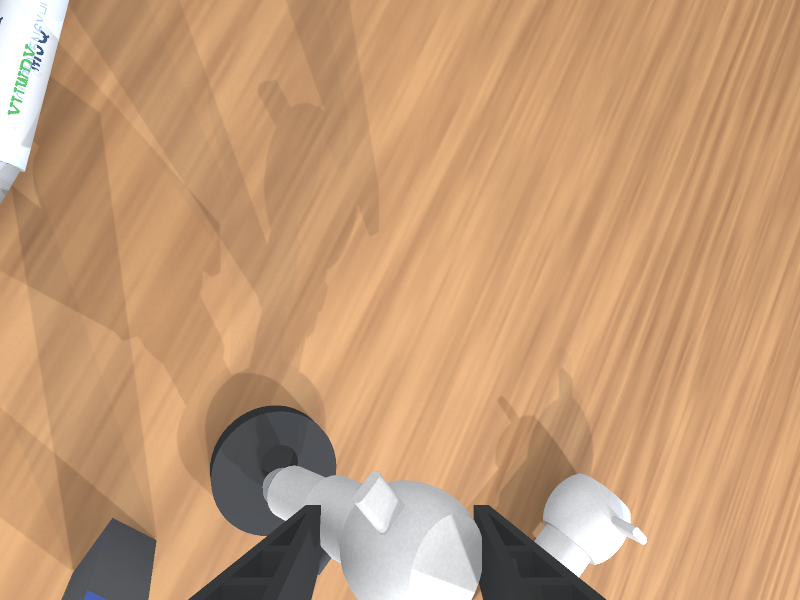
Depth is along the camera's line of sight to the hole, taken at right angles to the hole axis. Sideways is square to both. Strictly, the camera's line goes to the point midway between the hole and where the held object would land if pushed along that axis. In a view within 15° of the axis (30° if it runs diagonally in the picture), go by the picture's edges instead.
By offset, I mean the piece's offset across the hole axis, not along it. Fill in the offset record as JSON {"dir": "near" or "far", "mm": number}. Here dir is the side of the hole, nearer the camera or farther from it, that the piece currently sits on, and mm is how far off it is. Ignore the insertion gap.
{"dir": "far", "mm": 4.1}
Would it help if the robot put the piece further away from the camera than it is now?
No
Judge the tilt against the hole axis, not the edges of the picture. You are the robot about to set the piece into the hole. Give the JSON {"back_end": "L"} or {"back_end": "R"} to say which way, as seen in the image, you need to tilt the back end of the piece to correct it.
{"back_end": "L"}
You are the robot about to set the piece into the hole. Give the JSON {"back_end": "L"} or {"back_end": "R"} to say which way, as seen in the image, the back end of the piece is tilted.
{"back_end": "R"}
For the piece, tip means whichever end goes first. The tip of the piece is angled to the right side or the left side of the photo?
It is angled to the left side.
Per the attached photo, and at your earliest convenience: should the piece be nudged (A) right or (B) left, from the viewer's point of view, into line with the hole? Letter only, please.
A
